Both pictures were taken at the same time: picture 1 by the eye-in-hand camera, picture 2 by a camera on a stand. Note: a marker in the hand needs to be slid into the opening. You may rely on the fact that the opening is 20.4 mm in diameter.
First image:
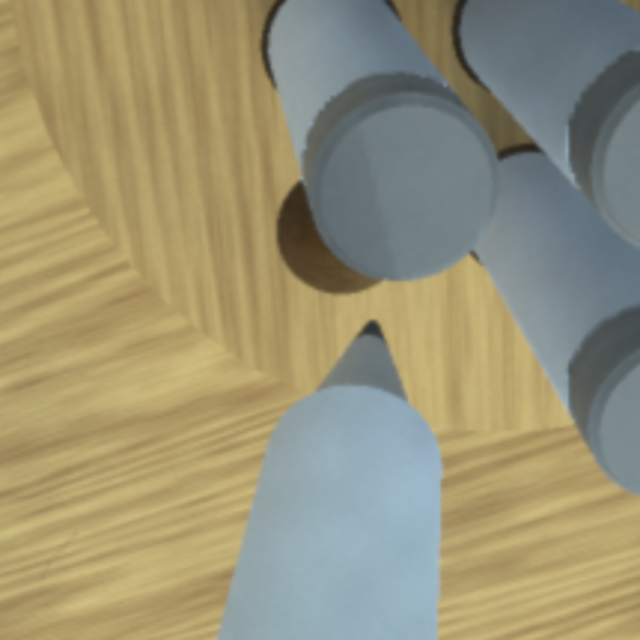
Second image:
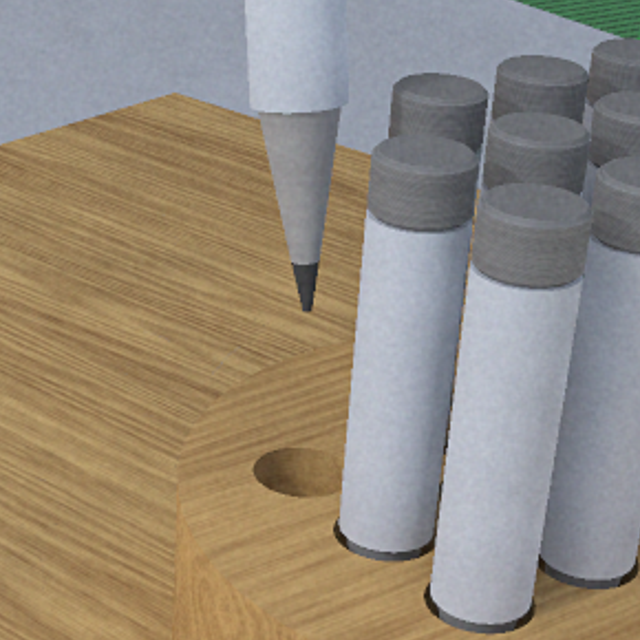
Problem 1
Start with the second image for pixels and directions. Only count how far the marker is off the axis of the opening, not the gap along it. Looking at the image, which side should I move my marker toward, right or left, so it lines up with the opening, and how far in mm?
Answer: Right, 1 mm
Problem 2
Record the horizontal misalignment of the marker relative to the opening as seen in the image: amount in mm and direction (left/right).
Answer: 1 mm left
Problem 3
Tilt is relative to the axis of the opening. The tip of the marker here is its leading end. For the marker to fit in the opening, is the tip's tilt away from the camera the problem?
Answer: No
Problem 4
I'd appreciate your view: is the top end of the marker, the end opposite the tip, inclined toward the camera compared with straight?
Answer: No
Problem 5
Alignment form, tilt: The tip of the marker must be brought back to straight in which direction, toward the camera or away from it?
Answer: The tip must be brought back 7° away from the camera.
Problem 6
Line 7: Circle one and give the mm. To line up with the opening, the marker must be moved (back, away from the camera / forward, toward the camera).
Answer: Back, away from the camera, 1 mm
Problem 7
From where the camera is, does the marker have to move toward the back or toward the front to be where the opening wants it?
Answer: back
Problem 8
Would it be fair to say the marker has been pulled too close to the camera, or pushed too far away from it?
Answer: pulled
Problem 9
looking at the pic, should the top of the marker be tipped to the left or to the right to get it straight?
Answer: right
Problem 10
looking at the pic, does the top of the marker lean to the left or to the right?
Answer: left
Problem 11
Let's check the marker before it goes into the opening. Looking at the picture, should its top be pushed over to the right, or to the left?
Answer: Right
